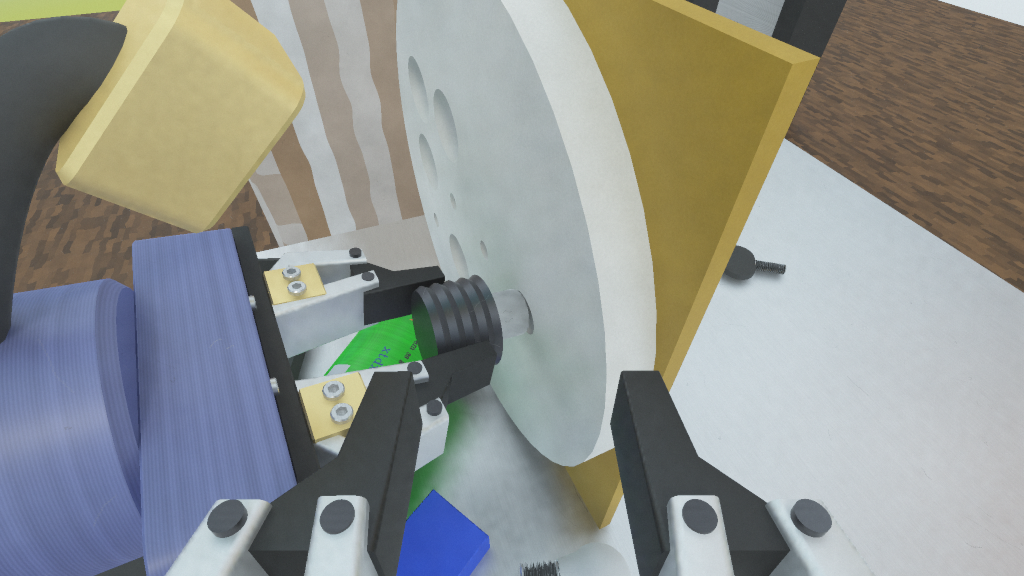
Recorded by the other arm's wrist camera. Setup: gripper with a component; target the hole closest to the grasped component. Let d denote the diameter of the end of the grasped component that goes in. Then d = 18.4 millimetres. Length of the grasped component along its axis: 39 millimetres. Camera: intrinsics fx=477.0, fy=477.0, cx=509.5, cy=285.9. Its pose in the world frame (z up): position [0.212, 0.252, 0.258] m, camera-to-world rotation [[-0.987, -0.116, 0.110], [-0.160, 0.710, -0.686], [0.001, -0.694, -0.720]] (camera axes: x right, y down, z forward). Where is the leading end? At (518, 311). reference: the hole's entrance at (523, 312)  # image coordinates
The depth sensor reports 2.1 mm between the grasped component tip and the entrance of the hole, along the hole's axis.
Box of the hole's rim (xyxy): [513, 290, 533, 334]
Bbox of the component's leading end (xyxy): [509, 289, 529, 332]
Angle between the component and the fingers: 6 deg
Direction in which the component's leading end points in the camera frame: [0.90, -0.20, 0.39]
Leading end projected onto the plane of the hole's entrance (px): (523, 309)

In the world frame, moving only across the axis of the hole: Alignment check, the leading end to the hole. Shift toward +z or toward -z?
-z

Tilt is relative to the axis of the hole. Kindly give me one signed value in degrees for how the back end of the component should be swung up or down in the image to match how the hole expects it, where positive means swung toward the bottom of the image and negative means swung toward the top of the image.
+5°

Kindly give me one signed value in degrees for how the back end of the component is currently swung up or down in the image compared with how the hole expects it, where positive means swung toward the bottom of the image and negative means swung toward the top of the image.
-5°

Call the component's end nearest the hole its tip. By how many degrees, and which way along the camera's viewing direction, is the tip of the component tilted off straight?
7° away from the camera

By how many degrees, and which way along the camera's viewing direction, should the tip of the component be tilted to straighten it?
7° toward the camera

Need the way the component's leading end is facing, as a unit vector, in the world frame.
[-0.82, -0.56, -0.14]

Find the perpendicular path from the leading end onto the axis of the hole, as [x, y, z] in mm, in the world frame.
[0.0, 0.0, -1.8]

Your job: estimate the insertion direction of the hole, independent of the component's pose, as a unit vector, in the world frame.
[-0.83, -0.56, 0.00]
